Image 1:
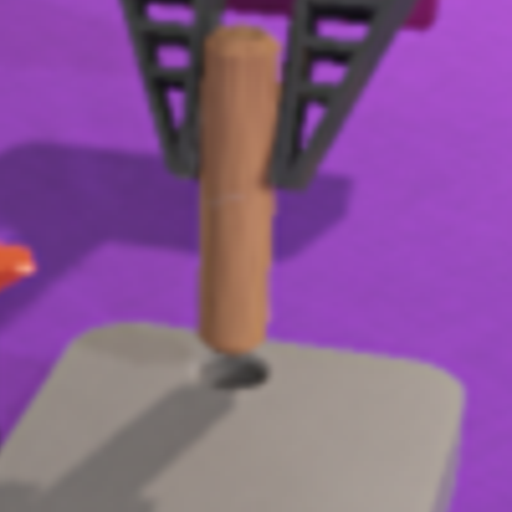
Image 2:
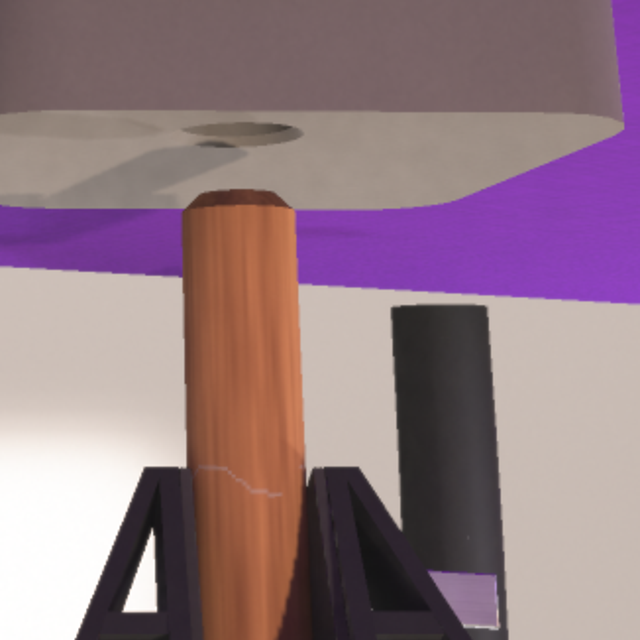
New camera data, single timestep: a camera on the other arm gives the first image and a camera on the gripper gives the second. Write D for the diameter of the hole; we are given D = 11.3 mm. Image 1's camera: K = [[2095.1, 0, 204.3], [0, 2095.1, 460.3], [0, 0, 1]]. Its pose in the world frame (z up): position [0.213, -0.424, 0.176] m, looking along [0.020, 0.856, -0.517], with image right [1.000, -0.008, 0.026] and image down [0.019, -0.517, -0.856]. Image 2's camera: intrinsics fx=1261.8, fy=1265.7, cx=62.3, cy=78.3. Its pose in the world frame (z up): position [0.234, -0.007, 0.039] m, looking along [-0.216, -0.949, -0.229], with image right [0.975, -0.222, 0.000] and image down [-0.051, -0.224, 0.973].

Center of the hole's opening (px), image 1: [231, 370]
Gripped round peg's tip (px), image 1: [231, 343]
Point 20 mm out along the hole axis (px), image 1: [235, 256]
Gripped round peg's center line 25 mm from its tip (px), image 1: [236, 197]
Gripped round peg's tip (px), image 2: [237, 194]
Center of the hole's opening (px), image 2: [236, 135]
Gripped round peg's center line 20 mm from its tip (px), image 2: [243, 404]
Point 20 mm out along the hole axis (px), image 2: [242, 343]
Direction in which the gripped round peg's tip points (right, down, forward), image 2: [0.00, -0.97, 0.23]
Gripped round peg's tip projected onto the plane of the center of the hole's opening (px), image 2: [235, 138]
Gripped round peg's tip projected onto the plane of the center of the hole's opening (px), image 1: [230, 375]
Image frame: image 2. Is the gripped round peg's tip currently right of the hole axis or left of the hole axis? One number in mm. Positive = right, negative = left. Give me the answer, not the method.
-0.1
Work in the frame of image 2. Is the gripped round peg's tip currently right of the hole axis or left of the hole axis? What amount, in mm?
Left, 0.1 mm
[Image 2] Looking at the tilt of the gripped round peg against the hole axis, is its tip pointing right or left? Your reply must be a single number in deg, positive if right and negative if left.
0
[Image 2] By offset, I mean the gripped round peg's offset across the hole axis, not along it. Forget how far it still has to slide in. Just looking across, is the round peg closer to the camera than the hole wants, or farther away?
farther away
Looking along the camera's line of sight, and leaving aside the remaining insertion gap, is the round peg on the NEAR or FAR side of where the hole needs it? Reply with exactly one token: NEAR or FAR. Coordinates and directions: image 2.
FAR
